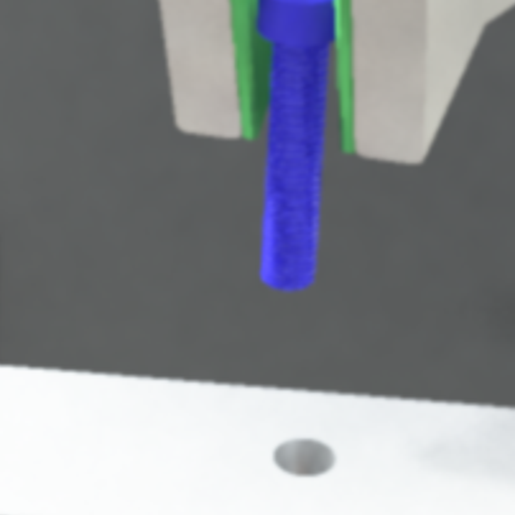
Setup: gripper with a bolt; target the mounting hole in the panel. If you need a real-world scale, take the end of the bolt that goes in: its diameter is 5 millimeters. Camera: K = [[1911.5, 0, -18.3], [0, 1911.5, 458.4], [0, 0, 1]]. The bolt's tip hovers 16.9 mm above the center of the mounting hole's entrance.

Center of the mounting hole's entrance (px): (304, 457)
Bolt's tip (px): (288, 277)
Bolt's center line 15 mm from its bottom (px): (296, 135)
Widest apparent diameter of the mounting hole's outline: 64 px
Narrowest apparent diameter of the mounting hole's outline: 39 px
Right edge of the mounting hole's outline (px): (336, 459)
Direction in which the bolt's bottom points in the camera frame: [0.05, 0.78, 0.62]
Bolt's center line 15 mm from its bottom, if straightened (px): (296, 135)
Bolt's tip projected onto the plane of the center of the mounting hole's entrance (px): (280, 420)
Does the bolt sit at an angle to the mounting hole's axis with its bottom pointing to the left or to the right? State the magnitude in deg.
0°
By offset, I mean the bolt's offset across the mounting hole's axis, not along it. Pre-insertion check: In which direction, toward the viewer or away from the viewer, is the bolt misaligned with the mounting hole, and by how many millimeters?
Away from the viewer, 5.7 mm
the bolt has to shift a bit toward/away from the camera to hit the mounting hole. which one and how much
toward, 5.7 mm
